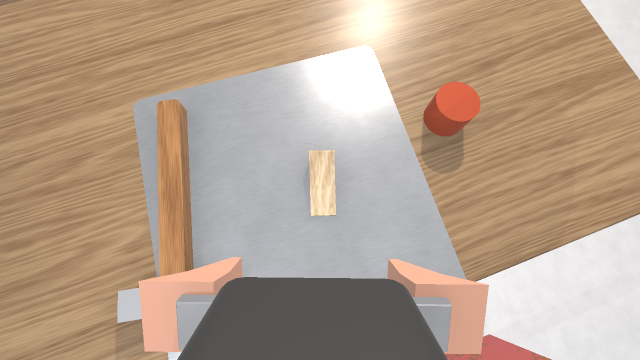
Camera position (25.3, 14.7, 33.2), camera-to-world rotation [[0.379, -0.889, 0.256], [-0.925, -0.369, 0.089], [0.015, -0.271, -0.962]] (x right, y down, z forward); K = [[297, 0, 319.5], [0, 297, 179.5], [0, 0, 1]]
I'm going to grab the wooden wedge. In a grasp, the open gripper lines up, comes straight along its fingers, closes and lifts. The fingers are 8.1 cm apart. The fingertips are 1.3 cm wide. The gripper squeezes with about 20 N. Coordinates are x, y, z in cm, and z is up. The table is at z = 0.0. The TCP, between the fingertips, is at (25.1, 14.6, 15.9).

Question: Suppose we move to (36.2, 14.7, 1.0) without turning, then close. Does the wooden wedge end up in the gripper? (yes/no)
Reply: no
